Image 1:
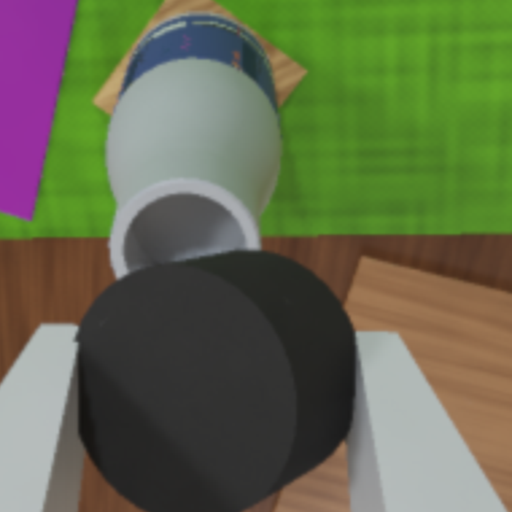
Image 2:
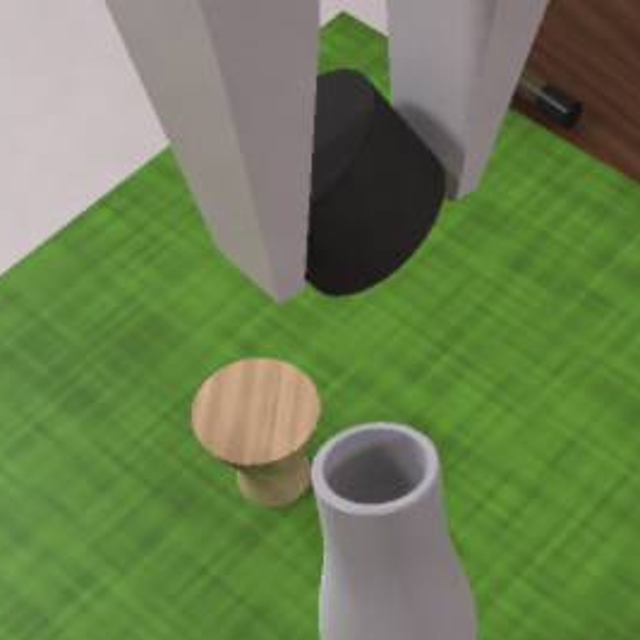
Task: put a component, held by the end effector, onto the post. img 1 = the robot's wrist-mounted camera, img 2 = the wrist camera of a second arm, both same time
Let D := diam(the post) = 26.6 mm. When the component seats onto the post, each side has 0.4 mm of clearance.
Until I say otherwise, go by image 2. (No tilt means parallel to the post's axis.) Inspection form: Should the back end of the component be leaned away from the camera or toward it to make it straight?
The back end should be leaned 5° away from the camera.

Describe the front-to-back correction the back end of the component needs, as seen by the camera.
Leaning away from the camera

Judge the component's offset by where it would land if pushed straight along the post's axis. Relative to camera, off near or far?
Far

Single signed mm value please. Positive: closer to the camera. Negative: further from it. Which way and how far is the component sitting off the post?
-11

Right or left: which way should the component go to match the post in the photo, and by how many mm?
Left, 6 mm

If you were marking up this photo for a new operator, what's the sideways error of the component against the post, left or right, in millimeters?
Right, 6 mm

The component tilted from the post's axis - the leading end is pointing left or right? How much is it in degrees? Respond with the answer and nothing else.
right, 32°
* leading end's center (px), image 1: (253, 366)
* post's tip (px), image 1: (185, 251)
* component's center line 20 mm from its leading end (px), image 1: (178, 395)
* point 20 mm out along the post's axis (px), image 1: (180, 301)
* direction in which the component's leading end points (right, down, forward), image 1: [0.50, -0.16, 0.85]
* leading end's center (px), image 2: (373, 222)
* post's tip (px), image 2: (375, 465)
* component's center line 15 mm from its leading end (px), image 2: (319, 167)
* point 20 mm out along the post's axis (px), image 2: (364, 392)
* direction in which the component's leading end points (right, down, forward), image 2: [0.55, 0.41, 0.73]
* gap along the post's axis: 50 mm
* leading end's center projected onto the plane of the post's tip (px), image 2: (398, 426)
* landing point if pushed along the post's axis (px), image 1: (248, 224)
